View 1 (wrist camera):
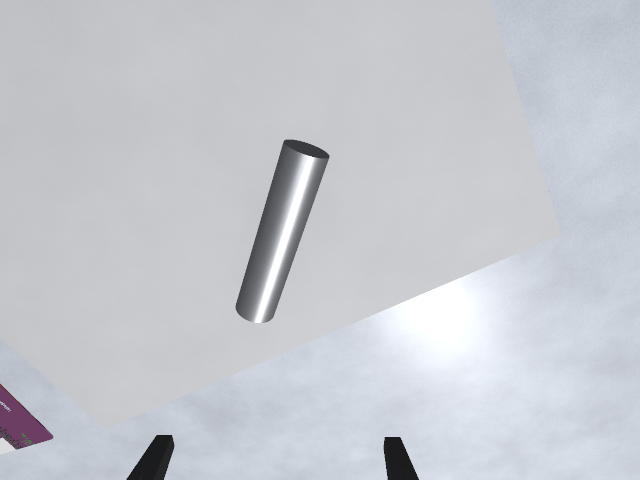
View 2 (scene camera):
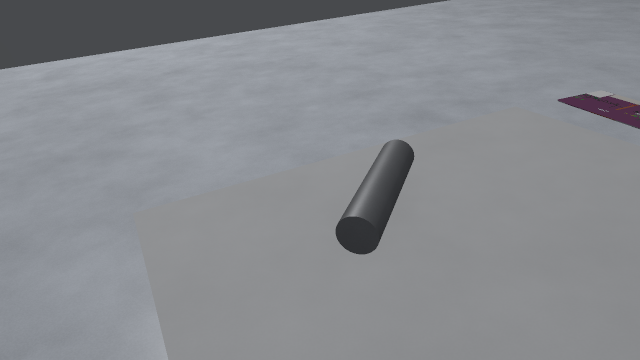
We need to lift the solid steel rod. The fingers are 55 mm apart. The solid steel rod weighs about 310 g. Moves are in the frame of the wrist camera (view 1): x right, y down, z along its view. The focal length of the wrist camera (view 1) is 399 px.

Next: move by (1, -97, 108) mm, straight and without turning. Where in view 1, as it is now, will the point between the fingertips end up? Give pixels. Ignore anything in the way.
(301, 156)

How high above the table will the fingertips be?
-12 mm

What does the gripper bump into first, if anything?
The table

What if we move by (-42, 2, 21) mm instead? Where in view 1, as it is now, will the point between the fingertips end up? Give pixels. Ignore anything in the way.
(150, 412)

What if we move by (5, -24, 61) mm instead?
(307, 309)

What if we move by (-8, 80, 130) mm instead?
(288, 465)
